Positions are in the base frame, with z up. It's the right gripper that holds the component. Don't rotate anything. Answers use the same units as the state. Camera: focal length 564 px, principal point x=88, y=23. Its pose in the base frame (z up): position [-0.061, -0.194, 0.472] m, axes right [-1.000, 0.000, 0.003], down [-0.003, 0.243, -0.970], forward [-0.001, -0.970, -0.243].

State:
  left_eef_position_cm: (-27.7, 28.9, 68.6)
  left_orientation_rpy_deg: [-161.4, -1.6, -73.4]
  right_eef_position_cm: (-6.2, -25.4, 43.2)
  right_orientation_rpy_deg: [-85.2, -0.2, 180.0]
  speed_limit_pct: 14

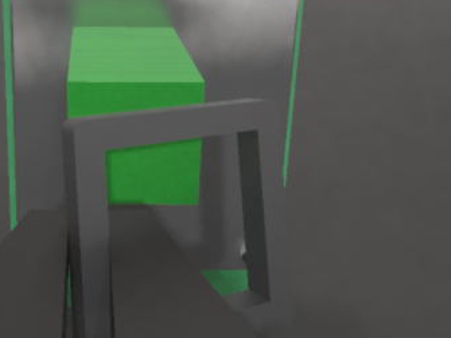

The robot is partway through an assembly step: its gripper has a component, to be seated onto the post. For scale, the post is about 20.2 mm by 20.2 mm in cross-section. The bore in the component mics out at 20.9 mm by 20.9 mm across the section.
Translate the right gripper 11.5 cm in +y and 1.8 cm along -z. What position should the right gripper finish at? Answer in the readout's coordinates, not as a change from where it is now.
(-6.2, -13.9, 41.4)
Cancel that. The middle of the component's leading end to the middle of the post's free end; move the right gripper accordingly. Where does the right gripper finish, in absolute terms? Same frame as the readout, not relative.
(-5.9, -27.1, 43.4)
